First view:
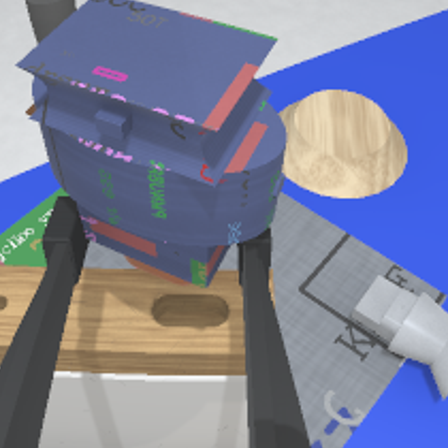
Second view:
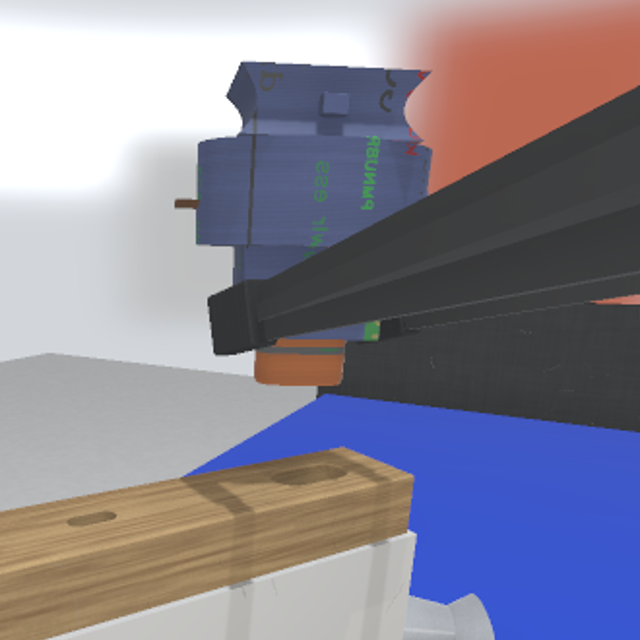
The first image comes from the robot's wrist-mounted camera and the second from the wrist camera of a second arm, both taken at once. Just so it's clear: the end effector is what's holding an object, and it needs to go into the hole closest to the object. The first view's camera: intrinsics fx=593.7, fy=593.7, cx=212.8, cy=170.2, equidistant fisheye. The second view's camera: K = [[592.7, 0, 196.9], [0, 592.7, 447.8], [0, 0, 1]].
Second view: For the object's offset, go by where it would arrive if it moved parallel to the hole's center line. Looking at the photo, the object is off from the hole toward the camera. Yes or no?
Yes

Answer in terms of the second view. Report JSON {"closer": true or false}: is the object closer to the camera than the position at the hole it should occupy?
{"closer": true}

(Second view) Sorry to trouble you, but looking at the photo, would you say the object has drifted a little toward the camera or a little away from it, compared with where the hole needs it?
toward

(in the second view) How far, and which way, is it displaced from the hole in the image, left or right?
4.3 mm left
